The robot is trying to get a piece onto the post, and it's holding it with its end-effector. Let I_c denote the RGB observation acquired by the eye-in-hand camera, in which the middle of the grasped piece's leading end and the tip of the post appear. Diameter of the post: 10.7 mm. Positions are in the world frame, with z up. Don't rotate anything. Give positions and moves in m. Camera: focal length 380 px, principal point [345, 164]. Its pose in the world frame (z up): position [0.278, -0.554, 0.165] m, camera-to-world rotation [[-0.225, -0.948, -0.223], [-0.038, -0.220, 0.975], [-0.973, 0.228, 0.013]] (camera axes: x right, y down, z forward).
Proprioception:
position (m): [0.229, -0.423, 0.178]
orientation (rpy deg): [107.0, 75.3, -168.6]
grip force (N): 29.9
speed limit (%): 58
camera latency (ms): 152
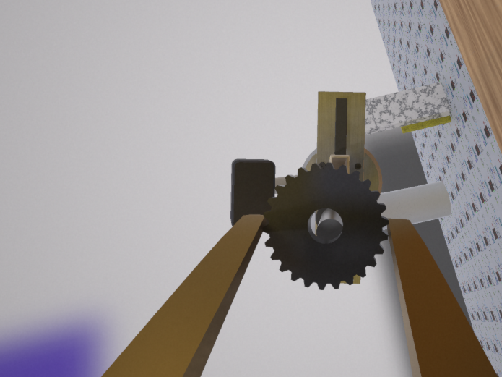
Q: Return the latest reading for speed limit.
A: 58%
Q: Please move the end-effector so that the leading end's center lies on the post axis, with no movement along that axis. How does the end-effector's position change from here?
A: [-0.005, -0.001, 0.000]
